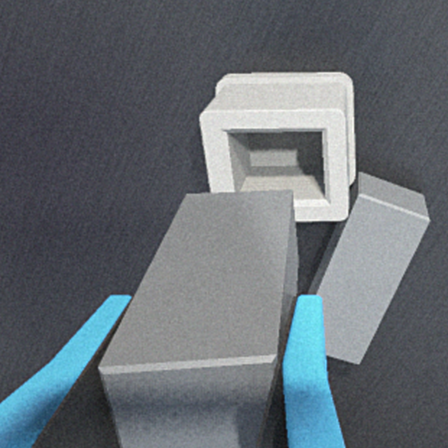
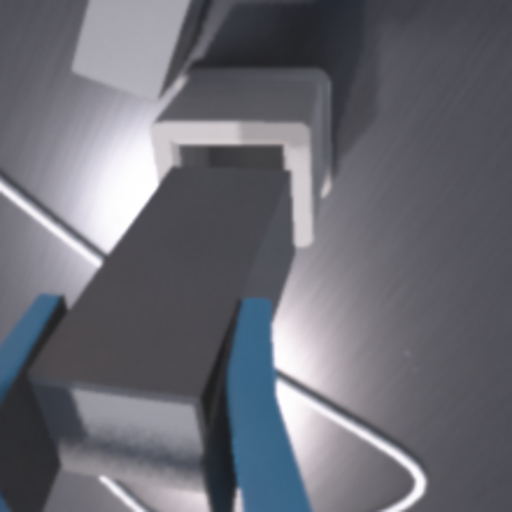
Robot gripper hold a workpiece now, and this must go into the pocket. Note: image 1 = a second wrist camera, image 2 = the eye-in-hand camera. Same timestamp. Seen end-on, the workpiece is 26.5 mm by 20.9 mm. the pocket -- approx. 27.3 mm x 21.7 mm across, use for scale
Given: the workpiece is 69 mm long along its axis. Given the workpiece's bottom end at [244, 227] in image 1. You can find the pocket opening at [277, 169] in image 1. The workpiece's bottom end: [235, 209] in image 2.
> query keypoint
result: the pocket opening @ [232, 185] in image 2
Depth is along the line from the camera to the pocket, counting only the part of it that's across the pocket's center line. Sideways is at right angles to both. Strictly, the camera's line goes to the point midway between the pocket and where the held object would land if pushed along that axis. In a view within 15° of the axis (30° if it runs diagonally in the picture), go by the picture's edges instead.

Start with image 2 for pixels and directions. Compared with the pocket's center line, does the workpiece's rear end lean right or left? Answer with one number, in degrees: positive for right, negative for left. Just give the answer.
-3
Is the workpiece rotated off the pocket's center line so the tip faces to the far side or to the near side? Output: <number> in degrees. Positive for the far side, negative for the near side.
-2
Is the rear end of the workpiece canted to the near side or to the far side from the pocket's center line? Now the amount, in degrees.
Far side, 2°
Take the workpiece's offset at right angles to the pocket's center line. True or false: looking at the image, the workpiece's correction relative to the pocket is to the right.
False
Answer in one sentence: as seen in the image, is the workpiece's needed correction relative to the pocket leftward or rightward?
Its needed correction is leftward.
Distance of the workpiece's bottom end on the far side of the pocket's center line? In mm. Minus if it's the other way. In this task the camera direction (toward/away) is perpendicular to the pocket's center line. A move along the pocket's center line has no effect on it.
-8.5
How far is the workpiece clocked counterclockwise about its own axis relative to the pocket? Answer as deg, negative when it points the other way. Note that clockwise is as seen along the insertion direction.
0
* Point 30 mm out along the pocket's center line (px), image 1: [262, 213]
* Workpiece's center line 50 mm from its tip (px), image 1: [215, 343]
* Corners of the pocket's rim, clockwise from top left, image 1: [225, 134], [321, 133], [325, 201], [234, 203]
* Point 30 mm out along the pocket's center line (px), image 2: [206, 246]
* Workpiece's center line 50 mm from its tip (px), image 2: [161, 358]
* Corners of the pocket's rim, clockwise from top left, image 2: [176, 146], [283, 147], [286, 224], [185, 221]
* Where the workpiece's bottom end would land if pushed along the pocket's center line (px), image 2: [253, 162]
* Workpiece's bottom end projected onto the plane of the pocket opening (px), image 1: [258, 189]
